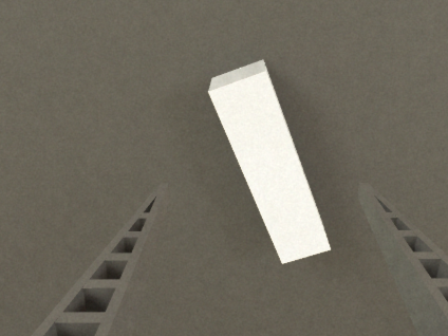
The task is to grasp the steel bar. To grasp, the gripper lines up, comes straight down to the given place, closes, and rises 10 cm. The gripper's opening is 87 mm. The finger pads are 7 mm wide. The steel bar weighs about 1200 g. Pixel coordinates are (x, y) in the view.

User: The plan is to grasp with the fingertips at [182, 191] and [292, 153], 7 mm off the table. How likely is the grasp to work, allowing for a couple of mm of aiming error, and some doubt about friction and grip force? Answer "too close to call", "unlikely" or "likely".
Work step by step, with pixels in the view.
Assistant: Way in: a finger hits the steel bar at [299, 164].
Answer: unlikely
